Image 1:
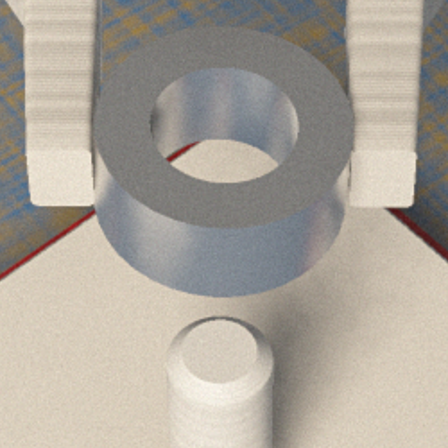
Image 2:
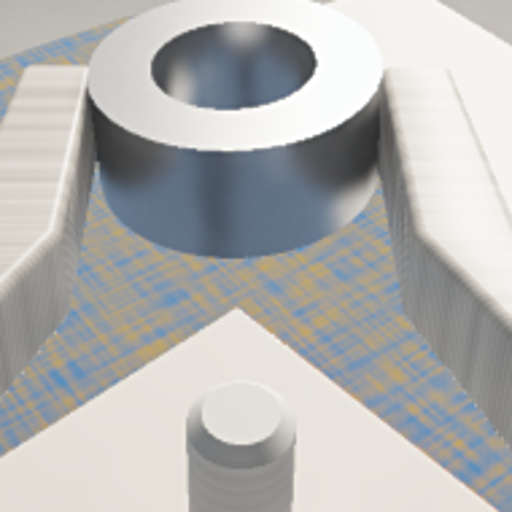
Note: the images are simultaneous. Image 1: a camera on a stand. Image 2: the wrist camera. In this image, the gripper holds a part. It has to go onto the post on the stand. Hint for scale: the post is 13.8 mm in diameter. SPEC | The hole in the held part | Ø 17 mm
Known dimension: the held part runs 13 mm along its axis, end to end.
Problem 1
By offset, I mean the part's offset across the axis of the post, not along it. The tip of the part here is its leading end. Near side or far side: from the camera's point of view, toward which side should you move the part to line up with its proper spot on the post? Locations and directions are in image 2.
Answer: Near side

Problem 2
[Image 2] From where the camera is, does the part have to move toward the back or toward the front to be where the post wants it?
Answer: front
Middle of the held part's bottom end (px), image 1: (219, 195)
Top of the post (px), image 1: (219, 351)
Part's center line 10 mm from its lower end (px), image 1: (223, 142)
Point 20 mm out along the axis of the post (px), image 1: (218, 258)
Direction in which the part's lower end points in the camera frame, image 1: [-0.05, 0.67, 0.74]
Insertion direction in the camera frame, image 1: [0.00, 0.67, 0.74]
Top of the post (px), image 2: (241, 412)
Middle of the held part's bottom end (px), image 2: (239, 167)
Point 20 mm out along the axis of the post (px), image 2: (242, 292)
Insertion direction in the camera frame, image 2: [0.00, 0.83, 0.56]
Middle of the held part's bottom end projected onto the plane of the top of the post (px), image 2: (238, 397)
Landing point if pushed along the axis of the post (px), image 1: (222, 367)
